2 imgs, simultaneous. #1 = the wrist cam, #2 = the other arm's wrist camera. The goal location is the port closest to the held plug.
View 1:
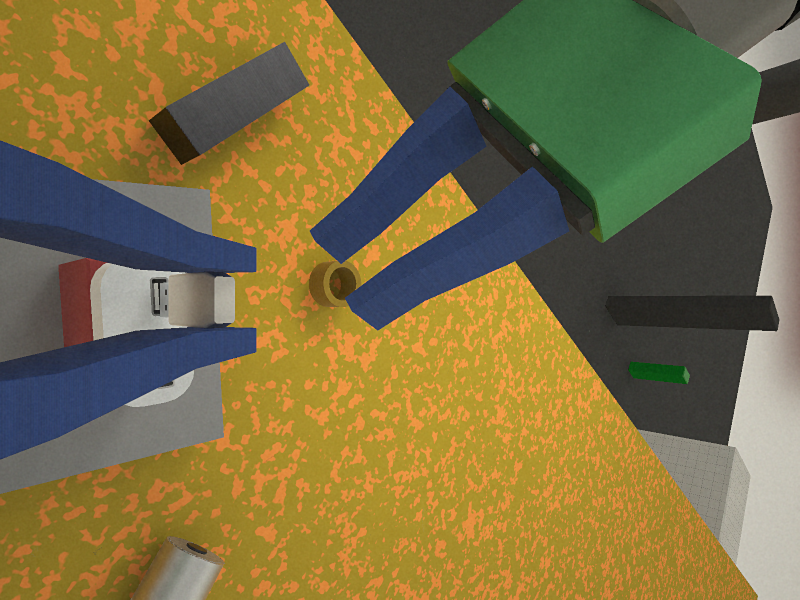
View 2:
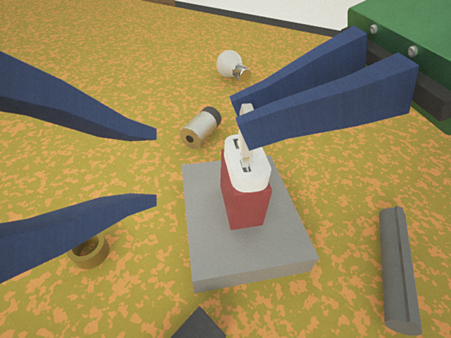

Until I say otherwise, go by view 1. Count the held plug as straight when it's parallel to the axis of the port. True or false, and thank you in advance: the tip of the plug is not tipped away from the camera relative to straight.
True
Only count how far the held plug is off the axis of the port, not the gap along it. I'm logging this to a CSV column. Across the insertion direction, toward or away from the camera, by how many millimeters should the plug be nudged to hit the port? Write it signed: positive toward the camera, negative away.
1
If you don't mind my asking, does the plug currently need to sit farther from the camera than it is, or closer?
closer
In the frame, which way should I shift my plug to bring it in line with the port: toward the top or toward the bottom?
top
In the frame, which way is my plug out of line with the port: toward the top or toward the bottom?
bottom
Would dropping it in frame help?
No
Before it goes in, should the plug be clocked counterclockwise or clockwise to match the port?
counterclockwise
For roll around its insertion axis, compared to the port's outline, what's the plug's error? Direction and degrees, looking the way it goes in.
Clockwise 3°
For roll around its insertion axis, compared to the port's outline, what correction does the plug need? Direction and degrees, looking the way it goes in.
Counterclockwise 3°
